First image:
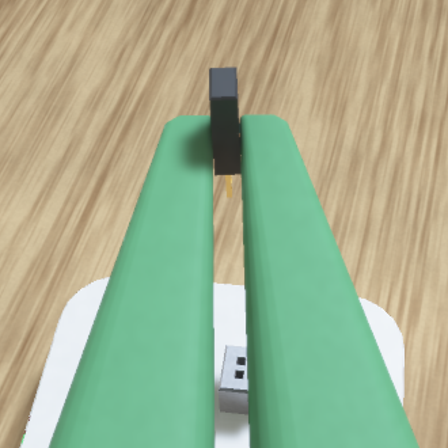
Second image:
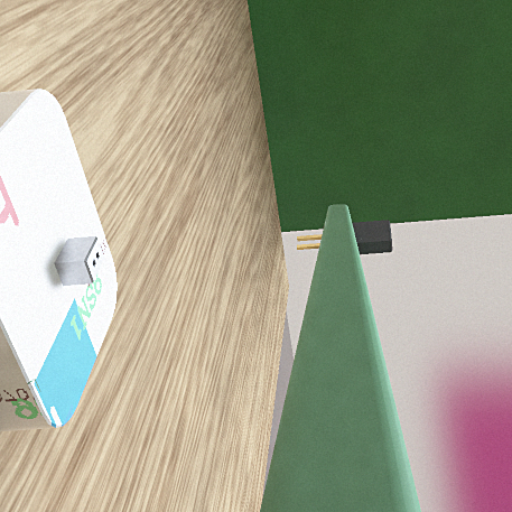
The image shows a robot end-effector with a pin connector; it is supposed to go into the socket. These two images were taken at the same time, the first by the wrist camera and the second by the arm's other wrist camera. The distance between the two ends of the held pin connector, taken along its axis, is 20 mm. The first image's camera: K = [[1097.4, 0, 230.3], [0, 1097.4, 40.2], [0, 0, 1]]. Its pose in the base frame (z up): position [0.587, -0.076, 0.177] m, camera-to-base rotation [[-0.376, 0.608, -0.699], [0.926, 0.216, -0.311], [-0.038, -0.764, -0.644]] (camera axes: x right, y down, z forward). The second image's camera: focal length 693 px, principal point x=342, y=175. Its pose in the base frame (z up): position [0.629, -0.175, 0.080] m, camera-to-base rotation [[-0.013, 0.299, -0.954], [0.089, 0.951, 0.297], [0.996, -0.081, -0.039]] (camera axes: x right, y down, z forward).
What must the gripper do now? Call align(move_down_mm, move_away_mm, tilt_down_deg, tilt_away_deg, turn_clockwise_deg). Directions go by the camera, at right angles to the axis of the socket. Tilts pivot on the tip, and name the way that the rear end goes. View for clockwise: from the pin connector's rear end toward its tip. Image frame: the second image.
align(0.1, 0.0, 0, 0, 9)
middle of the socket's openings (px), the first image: x=240, y=367
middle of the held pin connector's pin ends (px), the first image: x=229, y=188
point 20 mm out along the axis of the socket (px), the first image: x=235, y=292
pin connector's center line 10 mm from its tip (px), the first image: x=226, y=137
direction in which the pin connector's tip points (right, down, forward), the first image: [0.04, 0.76, 0.64]
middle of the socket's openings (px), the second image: x=96, y=259
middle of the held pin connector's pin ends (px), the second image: x=297, y=243
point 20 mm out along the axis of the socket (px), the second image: x=188, y=252
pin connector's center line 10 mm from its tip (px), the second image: x=344, y=239
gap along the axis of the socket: 43.3 mm
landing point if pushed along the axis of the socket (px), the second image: x=96, y=258
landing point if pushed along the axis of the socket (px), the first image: x=239, y=367
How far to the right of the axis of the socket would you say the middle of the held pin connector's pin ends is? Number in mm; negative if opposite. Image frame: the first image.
-0.1
